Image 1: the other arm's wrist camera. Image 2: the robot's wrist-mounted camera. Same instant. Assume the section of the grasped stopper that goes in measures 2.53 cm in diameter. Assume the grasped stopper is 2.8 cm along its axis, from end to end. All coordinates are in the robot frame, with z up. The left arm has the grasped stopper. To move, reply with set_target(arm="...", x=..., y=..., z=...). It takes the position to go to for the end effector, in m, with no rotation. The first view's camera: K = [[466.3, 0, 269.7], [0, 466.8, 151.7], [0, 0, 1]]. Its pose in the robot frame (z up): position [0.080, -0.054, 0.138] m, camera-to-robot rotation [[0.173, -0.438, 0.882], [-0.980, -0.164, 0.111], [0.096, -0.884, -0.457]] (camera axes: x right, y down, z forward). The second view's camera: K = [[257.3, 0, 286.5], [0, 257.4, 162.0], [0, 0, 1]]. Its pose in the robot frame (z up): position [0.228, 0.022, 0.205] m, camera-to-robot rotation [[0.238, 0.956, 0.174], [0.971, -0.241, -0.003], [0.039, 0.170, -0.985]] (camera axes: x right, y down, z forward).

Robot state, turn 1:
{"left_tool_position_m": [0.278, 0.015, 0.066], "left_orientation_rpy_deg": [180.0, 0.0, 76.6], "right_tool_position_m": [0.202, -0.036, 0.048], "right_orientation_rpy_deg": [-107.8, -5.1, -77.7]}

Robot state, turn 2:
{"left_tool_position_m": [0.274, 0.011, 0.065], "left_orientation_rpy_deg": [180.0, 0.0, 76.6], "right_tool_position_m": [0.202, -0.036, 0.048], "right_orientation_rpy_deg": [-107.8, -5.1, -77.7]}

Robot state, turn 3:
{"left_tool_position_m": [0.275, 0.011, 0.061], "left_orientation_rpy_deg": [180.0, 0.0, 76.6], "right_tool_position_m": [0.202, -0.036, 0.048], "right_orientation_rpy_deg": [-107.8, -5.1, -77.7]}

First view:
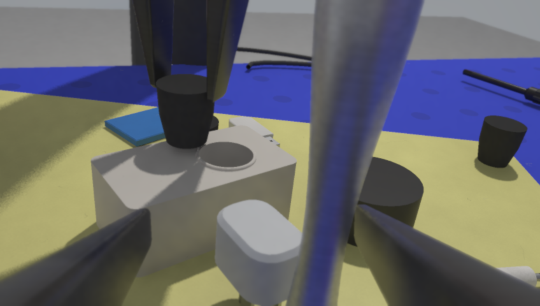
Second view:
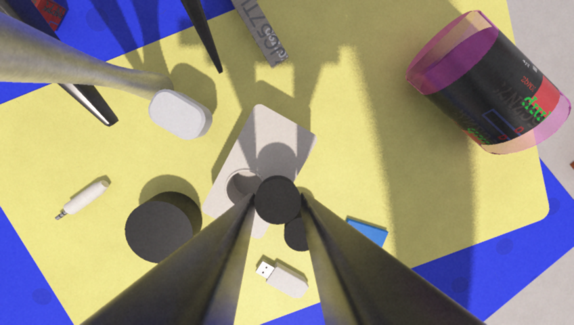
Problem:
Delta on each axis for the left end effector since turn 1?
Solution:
[-0.003, -0.004, -0.005]
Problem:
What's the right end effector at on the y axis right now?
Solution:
-0.036 m
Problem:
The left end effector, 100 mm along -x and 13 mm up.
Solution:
set_target(arm="left", x=0.175, y=0.011, z=0.074)
